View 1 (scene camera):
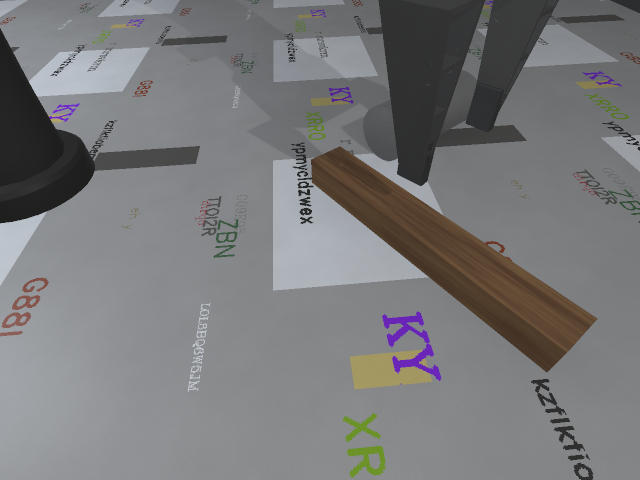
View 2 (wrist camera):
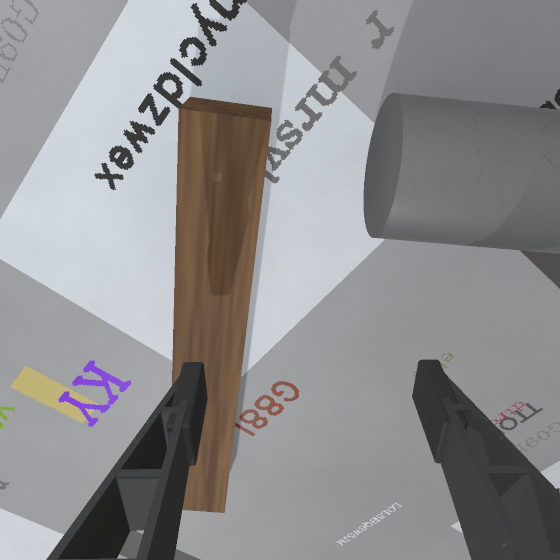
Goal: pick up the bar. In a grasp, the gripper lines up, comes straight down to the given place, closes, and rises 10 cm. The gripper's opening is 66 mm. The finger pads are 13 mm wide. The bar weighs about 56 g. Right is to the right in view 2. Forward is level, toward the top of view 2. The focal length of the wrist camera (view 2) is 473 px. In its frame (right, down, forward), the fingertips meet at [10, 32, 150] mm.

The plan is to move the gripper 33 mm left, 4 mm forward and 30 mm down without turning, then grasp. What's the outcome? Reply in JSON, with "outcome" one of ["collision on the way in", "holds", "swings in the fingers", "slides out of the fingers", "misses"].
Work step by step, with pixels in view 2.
Open fingertips: [124, 316] and [304, 314]
Their height above the table: 14 mm
Way in: clear.
The fingers overlap it by 6 mm from their tips.
Width at the pads: 27 mm
Once gripped, the pads press on it about 5° from head-on.
Weight: about 56 g
Center of mass: [210, 346], 17 mm horizontally from the middle of where it's gripped
The pads can hold that.
Answer: {"outcome": "holds"}

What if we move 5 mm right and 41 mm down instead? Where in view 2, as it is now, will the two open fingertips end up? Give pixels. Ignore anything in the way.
[231, 307] and [399, 306]

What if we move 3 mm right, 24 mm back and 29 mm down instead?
[229, 374] and [396, 373]

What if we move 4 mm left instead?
[194, 380] and [403, 378]

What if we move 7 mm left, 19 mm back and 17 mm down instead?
[197, 388] and [377, 386]

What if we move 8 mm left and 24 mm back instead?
[188, 434] and [381, 432]

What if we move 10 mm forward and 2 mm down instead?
[204, 352] and [417, 350]

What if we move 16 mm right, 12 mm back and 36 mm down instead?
[261, 341] and [428, 339]
